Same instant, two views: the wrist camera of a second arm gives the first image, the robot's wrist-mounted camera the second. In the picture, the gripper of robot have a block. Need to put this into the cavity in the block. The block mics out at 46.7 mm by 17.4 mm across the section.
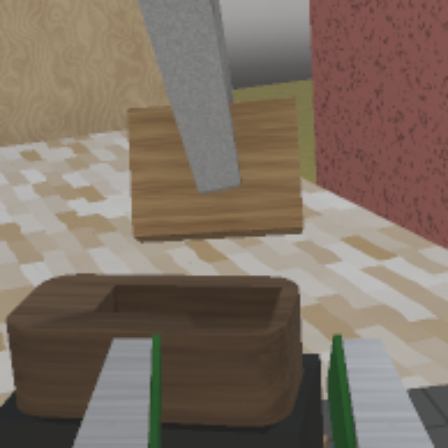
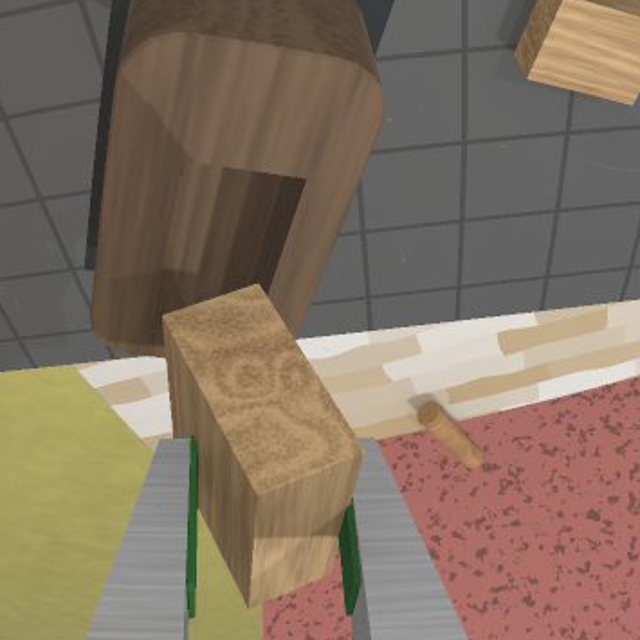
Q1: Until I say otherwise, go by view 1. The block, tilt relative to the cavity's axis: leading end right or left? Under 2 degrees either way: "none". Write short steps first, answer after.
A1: Leading end at (219, 235)
10 mm back along its center line: (217, 200)
If it were straight, that would be at (217, 201)
The difference has a component of 0.8 px right
At about 3.57 px/mm, that's 0.8 / 3.57 = 0.2 mm
Its rear end leans asin(0.2 / 10) = 1° that way, so its leading end points left
Final answer: none
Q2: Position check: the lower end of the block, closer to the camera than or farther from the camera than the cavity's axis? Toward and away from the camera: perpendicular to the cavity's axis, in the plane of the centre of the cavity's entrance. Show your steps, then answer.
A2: View 1: leading end at (219, 235), cavity at (189, 299)
View 2: leading end at (212, 381), cavity at (218, 269)
Let g be the gap along the axis, d the offset away from view 1's camera, and s the offset to the right in view 1
s ≈ 9.9 mm
In view 1 it looks 17.2 mm out along the axis: 0.93 g + 0.36 d - 0.01 s = 17.2
In view 2 it looks -1.1 mm across the axis (right is positive): 1.0 d + 0.07 s = -1.1
Solving: g = 19.3 mm, d = -1.8 mm
Final answer: closer
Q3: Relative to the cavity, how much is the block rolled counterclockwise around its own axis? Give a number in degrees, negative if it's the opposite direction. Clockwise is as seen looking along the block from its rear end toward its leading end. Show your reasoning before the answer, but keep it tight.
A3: Across its leading end, its midline runs from (136, 240) to (302, 230)
Matched to the cavity, that would run from (139, 241) to (301, 229)
So it's rolled about 10° counterclockwise
Final answer: +10
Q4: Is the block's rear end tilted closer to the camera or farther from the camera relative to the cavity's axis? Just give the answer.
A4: farther
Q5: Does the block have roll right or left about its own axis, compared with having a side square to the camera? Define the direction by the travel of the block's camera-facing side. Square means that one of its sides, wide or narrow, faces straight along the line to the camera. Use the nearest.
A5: left
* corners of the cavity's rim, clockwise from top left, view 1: (115, 284), (282, 287), (271, 315), (93, 311)
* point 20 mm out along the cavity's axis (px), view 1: (184, 233)
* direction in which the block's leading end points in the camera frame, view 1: [0.05, 0.99, -0.14]
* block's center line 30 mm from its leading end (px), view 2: (283, 511)
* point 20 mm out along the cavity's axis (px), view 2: (218, 351)
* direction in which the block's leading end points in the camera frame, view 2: [-0.41, -0.70, 0.58]
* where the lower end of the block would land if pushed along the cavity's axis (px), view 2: (213, 303)
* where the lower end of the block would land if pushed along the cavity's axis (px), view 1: (223, 299)
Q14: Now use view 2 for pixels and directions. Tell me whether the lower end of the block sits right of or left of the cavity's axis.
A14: left
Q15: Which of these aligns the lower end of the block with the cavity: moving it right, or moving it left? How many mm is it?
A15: right, 1.1 mm
